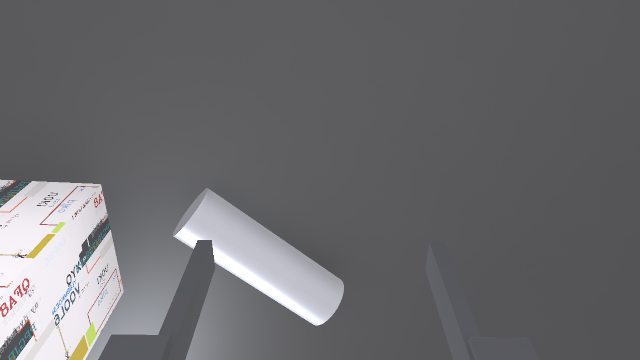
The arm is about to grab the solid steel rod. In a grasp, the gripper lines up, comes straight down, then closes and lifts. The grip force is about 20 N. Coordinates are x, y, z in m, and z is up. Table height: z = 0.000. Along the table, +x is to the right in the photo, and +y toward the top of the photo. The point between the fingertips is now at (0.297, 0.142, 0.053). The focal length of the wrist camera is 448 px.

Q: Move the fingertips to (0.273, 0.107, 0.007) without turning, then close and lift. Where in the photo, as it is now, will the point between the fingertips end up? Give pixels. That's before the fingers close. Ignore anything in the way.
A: (269, 253)

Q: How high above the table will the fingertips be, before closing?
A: 0.007 m

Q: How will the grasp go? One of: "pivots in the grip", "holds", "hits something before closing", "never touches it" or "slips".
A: holds
